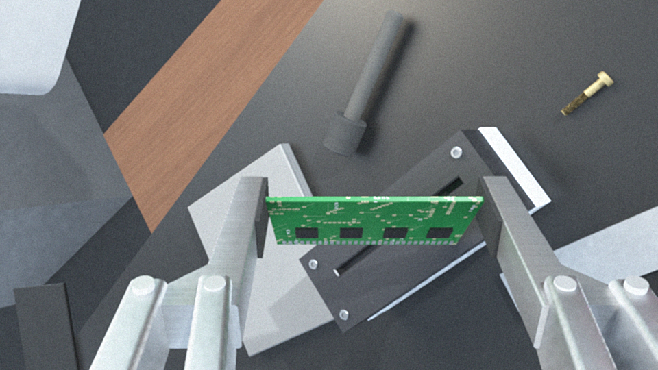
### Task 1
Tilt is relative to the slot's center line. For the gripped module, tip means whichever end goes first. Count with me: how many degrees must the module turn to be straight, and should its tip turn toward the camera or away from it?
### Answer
39.3 degrees, toward the camera.

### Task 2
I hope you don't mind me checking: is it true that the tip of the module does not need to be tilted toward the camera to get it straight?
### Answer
No

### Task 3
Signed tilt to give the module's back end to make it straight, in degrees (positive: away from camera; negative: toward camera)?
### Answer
+39.3°

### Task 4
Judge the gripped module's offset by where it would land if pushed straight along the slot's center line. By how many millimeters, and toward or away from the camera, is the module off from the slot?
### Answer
3.1 mm away from the camera.

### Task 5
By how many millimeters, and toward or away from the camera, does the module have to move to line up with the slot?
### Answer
3.1 mm toward the camera.

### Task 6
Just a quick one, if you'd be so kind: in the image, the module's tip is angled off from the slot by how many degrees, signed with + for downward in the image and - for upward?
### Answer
+15.4°

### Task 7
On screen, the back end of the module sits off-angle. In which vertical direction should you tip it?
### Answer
Down

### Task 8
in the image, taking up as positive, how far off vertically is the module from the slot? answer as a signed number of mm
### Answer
-1.1 mm

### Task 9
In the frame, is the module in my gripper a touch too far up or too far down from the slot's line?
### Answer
down

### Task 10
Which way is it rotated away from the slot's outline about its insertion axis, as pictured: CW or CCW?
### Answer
CW

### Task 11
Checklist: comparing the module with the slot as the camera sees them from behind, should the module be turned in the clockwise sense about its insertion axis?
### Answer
No

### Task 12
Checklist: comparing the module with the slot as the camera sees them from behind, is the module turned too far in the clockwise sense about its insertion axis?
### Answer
Yes
